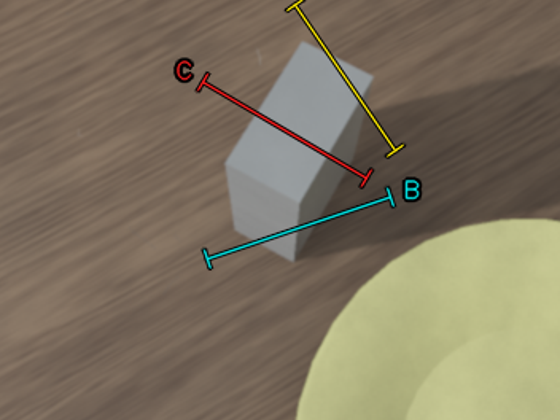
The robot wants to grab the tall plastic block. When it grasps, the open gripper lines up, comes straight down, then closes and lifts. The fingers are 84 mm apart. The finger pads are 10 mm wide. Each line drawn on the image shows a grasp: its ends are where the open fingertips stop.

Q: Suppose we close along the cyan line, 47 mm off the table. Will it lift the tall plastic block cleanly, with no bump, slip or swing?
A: No
